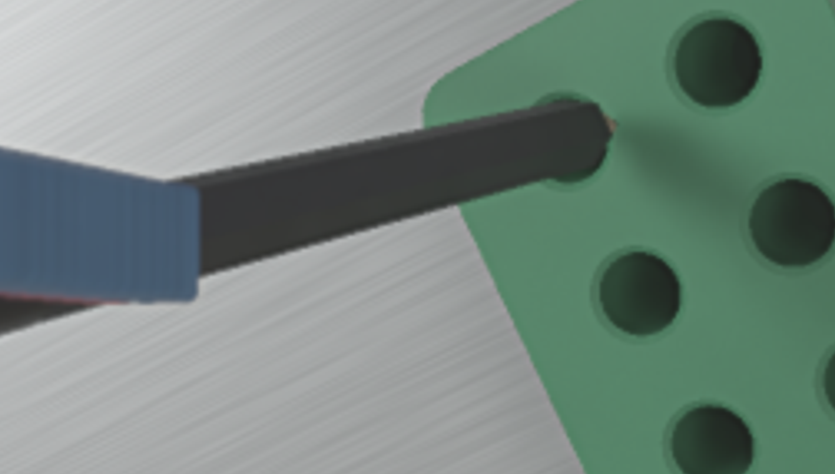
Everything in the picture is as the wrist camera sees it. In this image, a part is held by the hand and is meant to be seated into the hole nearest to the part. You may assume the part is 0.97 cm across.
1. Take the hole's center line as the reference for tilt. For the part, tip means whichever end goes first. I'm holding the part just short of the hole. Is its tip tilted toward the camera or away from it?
Toward the camera.
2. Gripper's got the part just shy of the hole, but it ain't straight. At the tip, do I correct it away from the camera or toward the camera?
Away
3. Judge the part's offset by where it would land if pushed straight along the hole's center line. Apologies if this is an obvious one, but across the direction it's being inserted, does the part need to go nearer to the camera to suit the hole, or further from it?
further
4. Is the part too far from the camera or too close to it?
Too close to the camera, by 8 mm.
